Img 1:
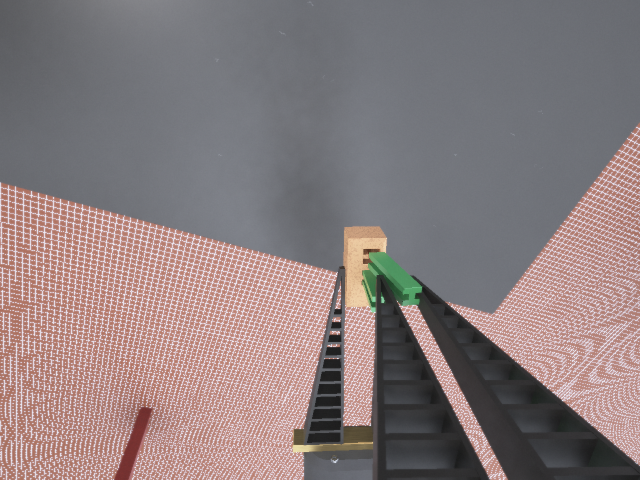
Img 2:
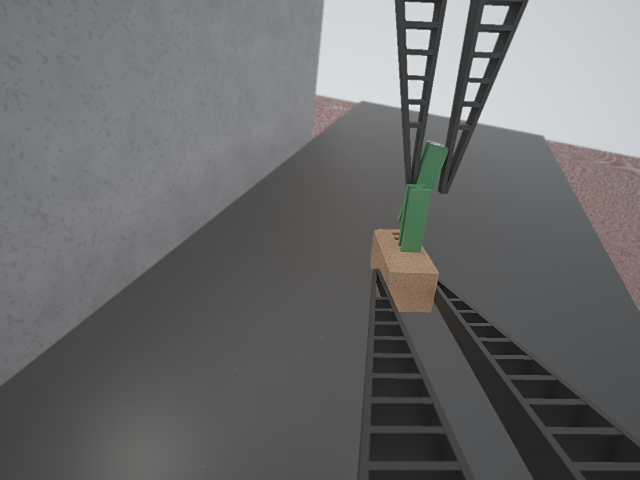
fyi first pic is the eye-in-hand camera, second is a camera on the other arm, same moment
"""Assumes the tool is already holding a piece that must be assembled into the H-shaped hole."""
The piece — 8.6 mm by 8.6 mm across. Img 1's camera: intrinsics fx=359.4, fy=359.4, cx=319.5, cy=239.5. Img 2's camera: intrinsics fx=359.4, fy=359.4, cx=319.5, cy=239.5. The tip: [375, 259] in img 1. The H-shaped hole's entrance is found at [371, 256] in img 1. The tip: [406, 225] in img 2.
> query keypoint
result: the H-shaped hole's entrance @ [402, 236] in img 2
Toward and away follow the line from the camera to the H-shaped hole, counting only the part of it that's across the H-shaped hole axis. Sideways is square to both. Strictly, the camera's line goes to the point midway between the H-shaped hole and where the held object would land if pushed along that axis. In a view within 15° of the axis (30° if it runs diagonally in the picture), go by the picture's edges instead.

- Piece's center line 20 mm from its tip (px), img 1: [391, 275]
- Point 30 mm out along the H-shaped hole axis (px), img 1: [382, 281]
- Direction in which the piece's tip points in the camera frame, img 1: [-0.24, -0.34, 0.91]
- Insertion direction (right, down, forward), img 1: [-0.04, -0.35, 0.94]
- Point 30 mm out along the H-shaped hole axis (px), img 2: [411, 177]
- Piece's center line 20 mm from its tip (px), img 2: [421, 187]
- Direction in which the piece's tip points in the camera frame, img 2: [-0.24, 0.88, 0.42]
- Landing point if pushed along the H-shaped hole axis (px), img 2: [405, 235]
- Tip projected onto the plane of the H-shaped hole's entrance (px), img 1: [374, 255]
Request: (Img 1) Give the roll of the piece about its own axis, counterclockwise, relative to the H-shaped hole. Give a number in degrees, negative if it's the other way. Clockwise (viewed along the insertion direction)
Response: -2
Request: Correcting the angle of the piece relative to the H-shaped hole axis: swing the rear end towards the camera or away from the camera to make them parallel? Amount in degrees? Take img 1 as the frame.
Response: 5° towards
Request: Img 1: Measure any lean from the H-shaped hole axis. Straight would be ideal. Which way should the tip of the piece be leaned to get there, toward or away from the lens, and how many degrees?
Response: Away from the lens, 5°
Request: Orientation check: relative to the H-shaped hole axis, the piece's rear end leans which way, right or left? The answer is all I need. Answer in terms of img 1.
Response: Right
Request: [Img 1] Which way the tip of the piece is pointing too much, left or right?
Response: It points too much to the left.
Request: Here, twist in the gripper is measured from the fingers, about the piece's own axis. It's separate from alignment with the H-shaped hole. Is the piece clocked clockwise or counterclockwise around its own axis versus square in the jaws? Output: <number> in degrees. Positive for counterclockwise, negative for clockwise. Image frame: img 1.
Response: 0
